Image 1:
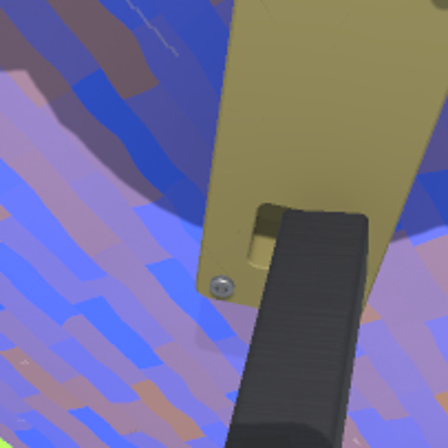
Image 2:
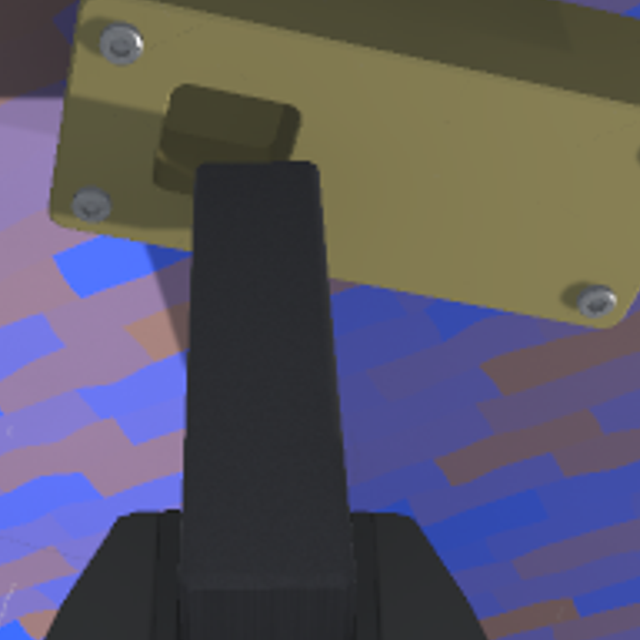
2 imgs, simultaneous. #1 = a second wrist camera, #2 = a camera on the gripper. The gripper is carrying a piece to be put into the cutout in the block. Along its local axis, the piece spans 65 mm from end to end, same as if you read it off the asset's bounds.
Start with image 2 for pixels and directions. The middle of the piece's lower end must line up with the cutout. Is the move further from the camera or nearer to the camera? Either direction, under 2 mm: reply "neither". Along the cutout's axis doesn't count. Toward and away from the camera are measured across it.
nearer
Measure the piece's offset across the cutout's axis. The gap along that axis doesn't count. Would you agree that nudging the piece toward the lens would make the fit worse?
No
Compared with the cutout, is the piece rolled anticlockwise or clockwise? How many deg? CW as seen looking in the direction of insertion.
anticlockwise, 14 degrees
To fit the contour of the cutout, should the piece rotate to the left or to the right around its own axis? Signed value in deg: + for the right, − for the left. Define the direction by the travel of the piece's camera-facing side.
14
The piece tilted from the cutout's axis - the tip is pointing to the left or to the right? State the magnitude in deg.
left, 1 degree
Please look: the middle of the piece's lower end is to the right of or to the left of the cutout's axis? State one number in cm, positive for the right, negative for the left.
0.4
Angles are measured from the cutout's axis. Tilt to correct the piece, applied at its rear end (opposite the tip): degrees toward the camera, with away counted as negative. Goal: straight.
-2°
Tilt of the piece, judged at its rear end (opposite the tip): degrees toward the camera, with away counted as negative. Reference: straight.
2°
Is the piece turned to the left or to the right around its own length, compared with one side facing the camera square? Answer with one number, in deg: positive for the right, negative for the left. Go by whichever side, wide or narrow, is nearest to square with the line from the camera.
1
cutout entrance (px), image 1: x=294, y=243
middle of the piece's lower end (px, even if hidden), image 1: x=326, y=241
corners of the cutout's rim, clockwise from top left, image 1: x=259, y=202, x=345, y=221, x=326, y=281, x=246, y=264
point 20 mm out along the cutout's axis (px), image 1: x=281, y=322
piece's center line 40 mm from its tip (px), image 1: x=291, y=417
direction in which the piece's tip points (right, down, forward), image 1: [0.18, -0.78, 0.60]
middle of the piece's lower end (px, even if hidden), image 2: x=257, y=210
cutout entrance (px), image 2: x=224, y=150
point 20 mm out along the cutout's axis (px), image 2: x=220, y=253
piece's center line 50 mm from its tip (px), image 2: x=264, y=511
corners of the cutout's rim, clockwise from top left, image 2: x=173, y=82, x=303, y=109, x=271, y=212, x=150, y=189
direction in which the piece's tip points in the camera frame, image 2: [0.00, -0.68, 0.73]
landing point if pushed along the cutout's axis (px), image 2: x=257, y=192
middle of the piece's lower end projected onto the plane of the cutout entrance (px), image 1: x=328, y=228
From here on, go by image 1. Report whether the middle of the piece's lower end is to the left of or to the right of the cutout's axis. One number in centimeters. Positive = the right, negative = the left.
0.6
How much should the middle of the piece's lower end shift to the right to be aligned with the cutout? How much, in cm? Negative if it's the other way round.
-0.6
